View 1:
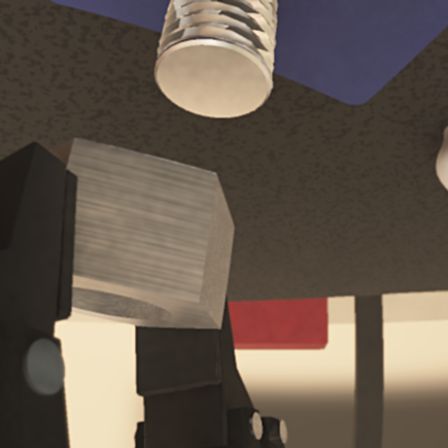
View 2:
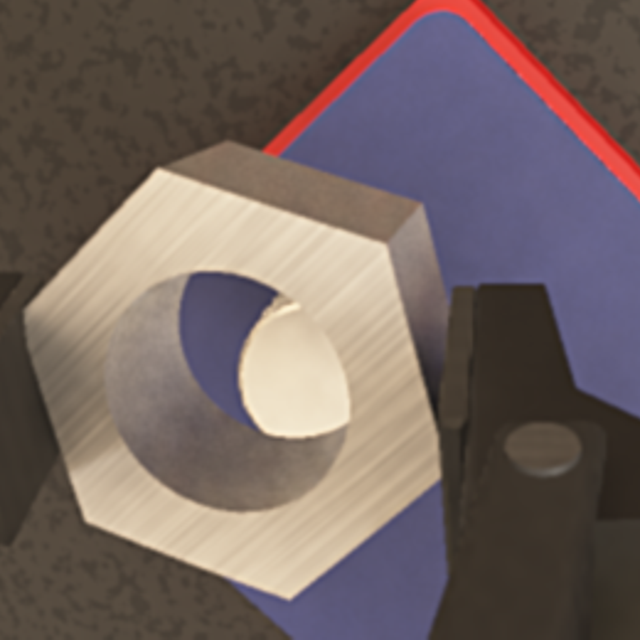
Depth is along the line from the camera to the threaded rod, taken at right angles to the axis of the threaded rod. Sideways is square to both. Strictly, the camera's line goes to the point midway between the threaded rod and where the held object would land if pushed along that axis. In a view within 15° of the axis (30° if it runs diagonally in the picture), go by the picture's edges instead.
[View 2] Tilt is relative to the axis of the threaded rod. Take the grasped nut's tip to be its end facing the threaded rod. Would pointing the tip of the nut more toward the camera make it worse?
Yes
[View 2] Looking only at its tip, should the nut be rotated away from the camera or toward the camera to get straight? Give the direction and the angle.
Away from the camera, 2°
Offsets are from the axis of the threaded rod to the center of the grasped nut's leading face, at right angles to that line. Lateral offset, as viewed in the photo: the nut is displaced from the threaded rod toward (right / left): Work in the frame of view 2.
Left
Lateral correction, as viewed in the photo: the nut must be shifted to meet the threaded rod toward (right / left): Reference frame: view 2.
Right
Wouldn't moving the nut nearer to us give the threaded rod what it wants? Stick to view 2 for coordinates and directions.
No
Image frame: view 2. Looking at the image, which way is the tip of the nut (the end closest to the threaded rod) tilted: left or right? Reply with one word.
right
